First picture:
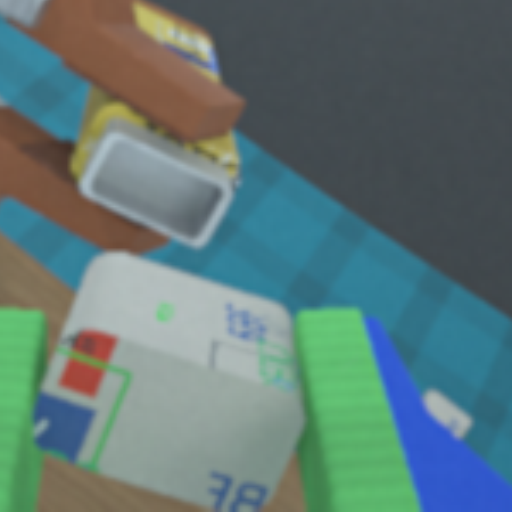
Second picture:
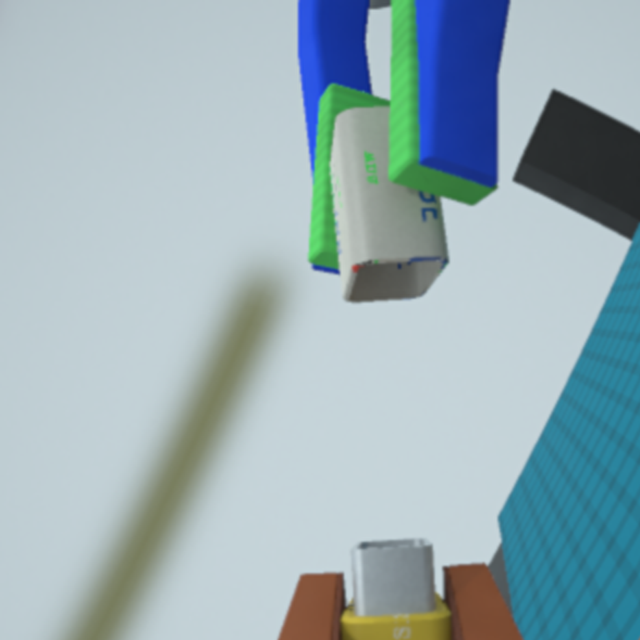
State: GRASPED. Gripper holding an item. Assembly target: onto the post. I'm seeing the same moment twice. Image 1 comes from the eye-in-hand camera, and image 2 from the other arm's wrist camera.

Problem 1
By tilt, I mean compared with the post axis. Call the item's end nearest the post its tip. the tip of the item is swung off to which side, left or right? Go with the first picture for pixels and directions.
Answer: right
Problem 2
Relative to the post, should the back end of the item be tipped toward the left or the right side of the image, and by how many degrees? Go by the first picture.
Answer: Toward the right side, 3 degrees
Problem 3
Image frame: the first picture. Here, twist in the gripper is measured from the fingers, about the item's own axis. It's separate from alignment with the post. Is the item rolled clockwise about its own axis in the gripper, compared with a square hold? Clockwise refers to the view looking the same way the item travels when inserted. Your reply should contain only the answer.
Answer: yes
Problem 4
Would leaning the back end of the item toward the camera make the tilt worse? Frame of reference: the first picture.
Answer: Yes
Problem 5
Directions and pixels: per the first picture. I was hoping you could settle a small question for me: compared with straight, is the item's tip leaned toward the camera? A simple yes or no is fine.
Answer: No
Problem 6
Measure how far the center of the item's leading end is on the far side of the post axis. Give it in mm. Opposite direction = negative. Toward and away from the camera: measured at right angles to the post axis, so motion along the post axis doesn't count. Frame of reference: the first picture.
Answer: 4.3
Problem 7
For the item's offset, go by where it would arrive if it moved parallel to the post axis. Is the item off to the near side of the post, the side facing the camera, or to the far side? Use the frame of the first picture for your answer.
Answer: far
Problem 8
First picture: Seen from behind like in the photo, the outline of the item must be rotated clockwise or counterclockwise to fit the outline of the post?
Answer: clockwise
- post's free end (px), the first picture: (156,190)
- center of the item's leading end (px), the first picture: (177,332)
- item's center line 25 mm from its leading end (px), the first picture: (166,422)
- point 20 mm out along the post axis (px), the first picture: (157,237)
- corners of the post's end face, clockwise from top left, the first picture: (110,128), (236,189), (202,250), (76,190)
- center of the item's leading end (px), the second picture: (392,283)
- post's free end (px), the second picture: (391,543)
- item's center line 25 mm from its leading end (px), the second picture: (376,147)
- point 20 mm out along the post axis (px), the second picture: (383,408)
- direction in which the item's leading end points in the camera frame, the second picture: [0.10, 0.99, 0.02]
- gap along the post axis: 41.1 mm
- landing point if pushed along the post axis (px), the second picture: (409,540)
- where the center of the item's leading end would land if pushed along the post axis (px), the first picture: (172,216)
